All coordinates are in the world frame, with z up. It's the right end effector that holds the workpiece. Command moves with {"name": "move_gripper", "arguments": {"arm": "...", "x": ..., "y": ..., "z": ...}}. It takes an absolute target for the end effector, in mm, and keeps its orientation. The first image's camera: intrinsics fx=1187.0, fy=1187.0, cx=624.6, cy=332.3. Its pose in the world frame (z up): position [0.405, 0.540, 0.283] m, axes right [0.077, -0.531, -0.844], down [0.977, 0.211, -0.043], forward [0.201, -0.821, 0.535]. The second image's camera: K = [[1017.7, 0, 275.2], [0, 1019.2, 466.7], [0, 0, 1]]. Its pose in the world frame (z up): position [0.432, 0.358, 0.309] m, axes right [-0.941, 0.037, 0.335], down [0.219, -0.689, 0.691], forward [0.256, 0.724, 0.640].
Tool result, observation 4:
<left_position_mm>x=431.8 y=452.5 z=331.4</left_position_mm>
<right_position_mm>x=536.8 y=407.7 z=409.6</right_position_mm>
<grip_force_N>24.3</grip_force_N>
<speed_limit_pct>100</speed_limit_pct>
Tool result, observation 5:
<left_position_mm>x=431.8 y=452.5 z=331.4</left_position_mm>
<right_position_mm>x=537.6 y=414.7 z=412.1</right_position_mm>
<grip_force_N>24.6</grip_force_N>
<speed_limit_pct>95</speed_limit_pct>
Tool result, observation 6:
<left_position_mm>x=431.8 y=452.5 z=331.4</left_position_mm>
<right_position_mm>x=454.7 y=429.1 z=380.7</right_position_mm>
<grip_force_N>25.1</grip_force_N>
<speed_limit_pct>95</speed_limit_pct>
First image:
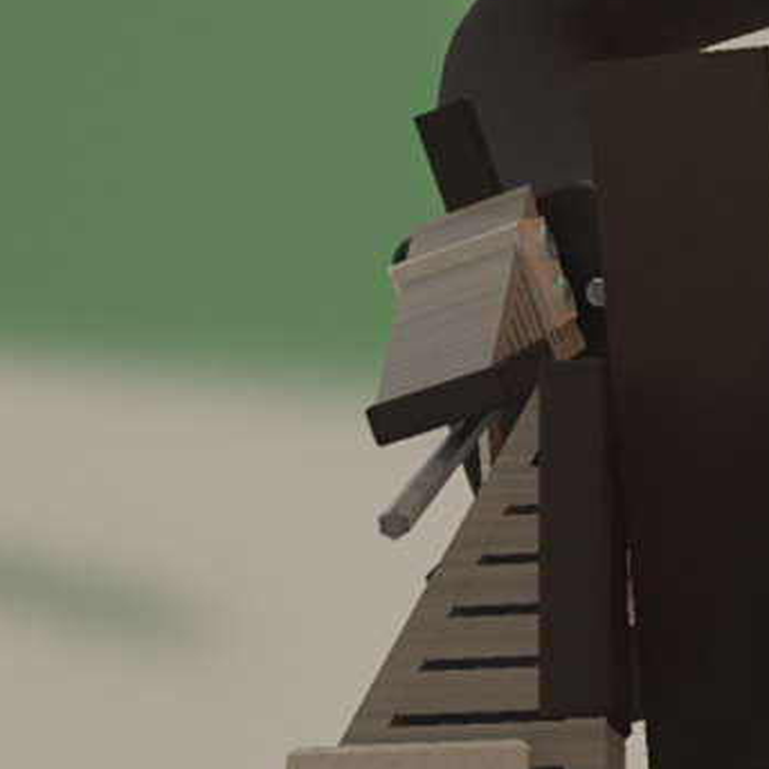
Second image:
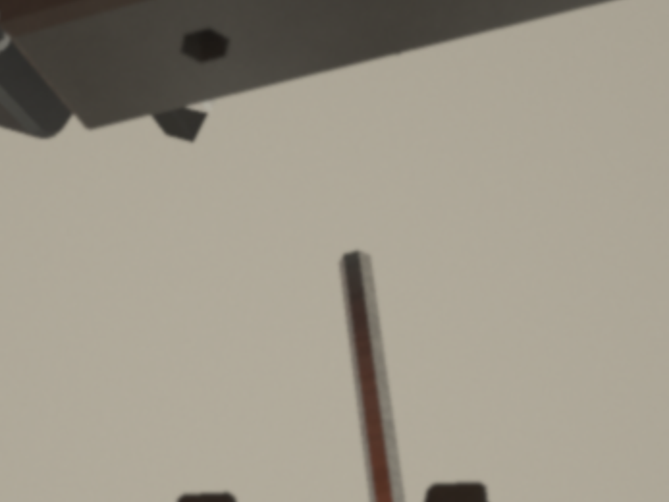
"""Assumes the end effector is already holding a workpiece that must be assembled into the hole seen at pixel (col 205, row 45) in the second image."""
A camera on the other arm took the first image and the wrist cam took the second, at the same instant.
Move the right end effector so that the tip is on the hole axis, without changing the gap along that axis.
{"name": "move_gripper", "arguments": {"arm": "right", "x": 458.9, "y": 412.5, "z": 351.9}}
